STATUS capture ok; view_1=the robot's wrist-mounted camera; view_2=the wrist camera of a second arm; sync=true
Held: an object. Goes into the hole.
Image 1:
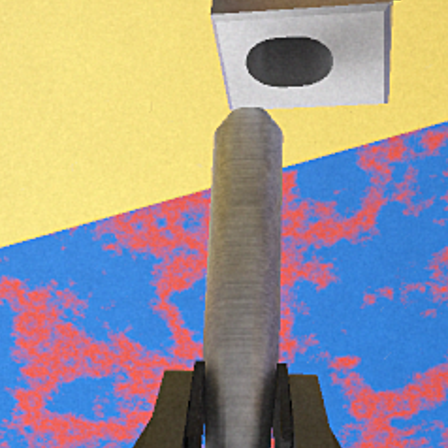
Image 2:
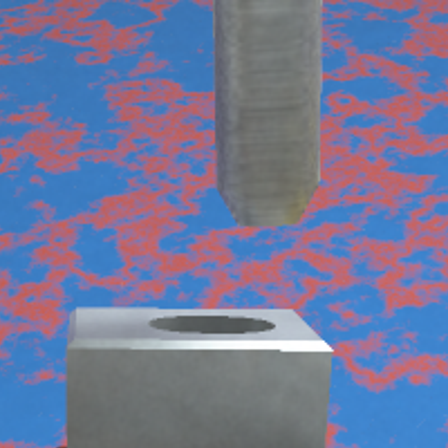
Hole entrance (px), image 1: (289, 62)
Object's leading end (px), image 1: (248, 117)
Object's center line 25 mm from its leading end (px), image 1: (244, 242)
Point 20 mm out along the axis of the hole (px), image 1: (280, 160)
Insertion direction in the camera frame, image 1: [0.12, -0.92, 0.36]
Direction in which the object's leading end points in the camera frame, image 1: [0.07, -0.91, 0.42]
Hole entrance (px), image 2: (211, 324)
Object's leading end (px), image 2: (268, 223)
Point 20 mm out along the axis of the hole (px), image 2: (218, 139)
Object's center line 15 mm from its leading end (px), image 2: (267, 78)
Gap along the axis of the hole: 11.3 mm
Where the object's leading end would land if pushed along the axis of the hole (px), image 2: (262, 324)
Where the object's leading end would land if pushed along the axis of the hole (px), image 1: (254, 64)

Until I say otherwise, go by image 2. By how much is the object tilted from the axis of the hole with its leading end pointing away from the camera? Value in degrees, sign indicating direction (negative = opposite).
3.0

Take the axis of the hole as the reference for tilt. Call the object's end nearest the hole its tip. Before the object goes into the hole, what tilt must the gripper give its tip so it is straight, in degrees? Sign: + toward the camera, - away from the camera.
+3.0°

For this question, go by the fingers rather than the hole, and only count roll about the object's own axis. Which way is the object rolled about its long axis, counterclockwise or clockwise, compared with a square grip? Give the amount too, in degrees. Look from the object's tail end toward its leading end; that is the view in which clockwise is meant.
5.2° counterclockwise

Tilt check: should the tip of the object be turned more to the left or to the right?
left

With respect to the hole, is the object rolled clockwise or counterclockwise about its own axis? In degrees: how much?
3.3° clockwise

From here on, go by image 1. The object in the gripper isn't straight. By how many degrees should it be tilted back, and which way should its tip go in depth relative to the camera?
3.1°, tip toward the camera

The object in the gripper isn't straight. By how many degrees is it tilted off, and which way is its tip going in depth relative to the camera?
3.1°, tip away from the camera

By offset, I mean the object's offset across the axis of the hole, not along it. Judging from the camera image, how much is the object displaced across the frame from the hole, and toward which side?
5.8 mm toward the left

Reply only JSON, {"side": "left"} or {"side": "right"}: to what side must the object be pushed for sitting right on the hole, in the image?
{"side": "right"}
